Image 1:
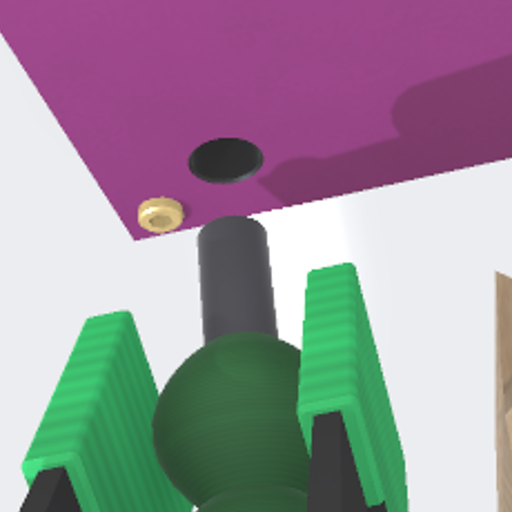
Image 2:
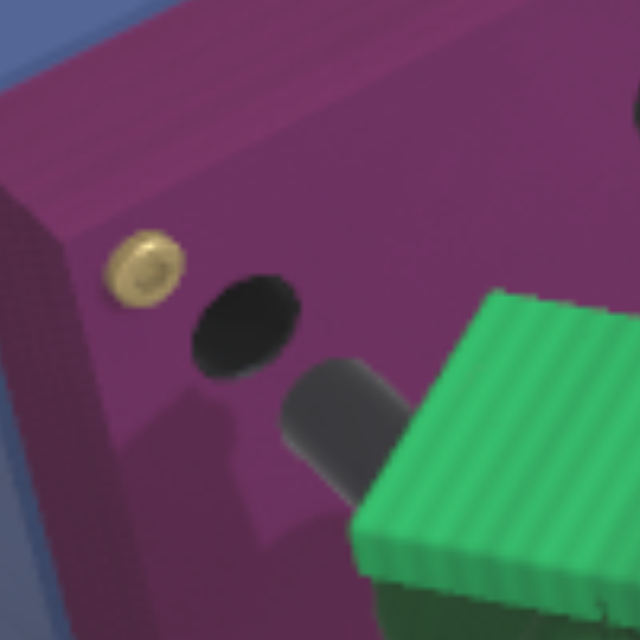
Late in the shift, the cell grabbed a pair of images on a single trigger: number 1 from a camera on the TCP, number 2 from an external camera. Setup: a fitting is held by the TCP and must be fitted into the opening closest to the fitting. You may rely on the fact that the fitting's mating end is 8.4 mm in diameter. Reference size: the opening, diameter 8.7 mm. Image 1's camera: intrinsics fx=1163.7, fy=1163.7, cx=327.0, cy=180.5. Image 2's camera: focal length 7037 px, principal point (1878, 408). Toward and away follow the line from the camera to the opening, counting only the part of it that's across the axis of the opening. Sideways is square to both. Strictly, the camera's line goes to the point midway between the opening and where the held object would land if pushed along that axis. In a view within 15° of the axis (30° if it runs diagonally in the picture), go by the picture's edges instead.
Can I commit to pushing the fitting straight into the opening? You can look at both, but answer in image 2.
Yes. It's lined up and straight, so guide it straight in.
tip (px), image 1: (232, 234)
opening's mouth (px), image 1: (225, 161)
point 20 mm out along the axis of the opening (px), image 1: (237, 297)
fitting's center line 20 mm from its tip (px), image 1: (244, 385)
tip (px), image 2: (325, 402)
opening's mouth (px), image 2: (245, 327)
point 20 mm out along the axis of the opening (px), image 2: (390, 463)
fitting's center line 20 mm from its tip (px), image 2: (473, 541)
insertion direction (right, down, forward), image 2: [-0.66, -0.51, 0.54]
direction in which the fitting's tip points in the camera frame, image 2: [-0.66, -0.51, 0.54]
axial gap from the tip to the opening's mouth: 11.2 mm
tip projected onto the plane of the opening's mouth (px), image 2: (245, 327)
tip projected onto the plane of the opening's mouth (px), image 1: (225, 161)
